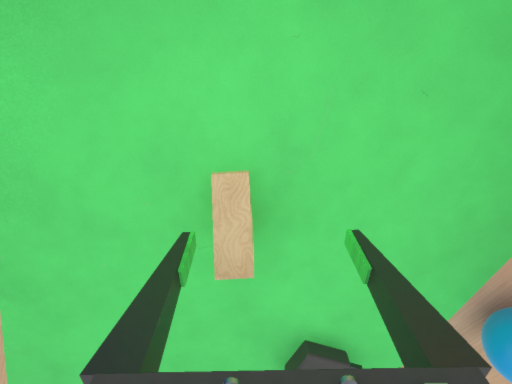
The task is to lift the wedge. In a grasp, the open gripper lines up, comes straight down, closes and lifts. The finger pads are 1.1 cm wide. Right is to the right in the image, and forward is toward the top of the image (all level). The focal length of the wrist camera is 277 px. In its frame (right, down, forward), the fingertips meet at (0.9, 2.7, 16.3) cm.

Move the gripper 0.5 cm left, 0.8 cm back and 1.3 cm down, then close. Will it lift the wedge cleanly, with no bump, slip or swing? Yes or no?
Yes

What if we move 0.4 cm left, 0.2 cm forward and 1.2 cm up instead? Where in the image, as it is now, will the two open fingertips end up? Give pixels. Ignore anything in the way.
(184, 249) and (346, 247)

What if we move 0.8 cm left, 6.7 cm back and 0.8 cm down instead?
(196, 305) and (317, 303)

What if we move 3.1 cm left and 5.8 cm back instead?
(158, 306) and (287, 304)

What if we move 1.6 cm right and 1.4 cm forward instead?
(221, 217) and (376, 215)

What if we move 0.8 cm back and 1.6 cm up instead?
(191, 267) and (351, 265)
